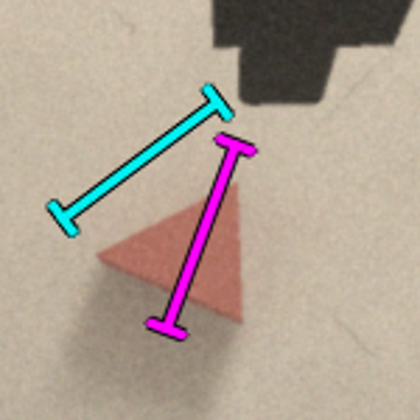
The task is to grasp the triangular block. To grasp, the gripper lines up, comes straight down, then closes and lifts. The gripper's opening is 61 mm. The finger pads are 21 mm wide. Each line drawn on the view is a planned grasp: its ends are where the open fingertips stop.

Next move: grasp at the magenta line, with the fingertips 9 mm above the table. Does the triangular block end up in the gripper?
Yes
